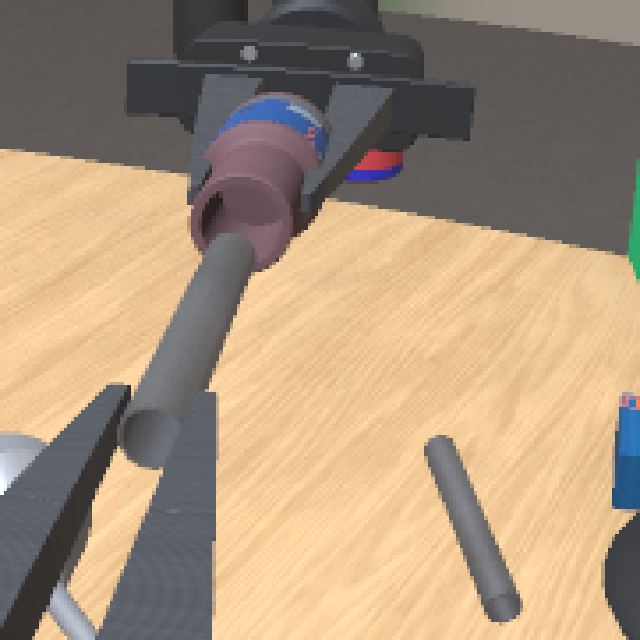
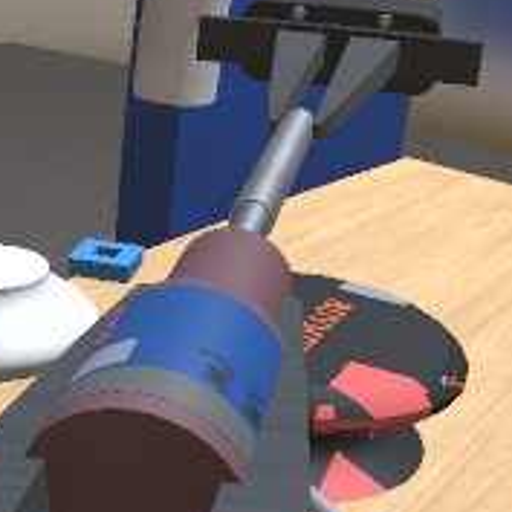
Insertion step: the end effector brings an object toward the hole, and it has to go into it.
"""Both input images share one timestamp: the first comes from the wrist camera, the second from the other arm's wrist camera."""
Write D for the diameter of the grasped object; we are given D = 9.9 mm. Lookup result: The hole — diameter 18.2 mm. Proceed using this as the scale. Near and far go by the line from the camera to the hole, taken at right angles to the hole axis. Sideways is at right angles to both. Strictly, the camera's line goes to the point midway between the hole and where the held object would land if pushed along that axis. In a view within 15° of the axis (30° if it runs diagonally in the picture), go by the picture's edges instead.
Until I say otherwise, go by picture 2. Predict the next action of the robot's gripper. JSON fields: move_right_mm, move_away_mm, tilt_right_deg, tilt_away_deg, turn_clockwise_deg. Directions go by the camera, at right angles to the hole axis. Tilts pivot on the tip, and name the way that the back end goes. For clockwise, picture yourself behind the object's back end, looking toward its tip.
{"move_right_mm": 2.4, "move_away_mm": 1.3, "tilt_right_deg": 0, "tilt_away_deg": 0, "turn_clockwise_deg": 0}

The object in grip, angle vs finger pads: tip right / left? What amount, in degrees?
0 deg

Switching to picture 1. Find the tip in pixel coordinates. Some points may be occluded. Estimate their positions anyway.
(231,256)

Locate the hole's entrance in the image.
(241,225)

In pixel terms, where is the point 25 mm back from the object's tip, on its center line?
(211,300)

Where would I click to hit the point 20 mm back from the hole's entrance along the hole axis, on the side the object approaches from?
(227,253)

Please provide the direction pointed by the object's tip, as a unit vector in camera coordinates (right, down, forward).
[0.02, -0.48, 0.87]

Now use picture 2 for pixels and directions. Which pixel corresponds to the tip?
(250,220)

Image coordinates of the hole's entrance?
(234,283)

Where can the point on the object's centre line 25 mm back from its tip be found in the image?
(268,184)

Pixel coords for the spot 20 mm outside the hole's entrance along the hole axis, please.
(252,244)

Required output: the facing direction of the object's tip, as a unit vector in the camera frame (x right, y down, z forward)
[-0.03, 0.48, -0.88]

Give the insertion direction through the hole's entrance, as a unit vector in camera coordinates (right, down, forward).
[-0.03, 0.48, -0.88]

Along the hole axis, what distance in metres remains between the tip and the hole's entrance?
0.0282 m

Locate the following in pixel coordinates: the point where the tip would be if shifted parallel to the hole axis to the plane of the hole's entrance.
(225,272)

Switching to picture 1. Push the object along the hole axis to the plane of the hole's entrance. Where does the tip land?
(249,216)
